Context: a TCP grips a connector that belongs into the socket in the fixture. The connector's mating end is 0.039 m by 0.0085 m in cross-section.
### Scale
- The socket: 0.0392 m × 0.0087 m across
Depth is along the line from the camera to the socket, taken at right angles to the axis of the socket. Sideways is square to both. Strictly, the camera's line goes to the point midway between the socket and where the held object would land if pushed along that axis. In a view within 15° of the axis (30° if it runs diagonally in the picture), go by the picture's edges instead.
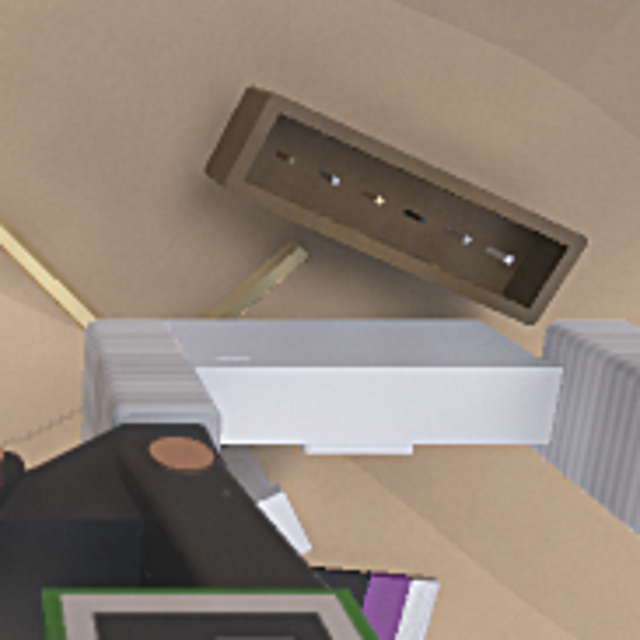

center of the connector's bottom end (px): (314,352)
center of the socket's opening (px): (408,213)
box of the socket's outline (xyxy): [243, 112, 569, 309]
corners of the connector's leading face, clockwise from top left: (156,319), (478,319), (468,384), (153,384)
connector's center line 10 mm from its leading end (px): (348,388)
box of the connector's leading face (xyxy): [153, 319, 478, 384]
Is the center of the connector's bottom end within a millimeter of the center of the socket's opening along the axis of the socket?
yes
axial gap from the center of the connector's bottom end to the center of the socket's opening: 0.1 mm
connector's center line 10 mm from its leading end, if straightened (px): (348,388)
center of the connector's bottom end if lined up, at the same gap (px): (408,214)
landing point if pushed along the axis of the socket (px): (313,351)
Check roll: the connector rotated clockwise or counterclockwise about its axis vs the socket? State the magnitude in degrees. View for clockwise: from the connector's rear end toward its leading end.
counterclockwise, 24°
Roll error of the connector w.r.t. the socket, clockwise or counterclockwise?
counterclockwise
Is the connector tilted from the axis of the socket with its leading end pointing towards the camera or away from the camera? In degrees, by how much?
0°
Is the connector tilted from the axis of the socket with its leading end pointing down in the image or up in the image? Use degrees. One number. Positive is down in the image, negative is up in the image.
0
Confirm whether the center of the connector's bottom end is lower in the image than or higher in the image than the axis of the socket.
lower
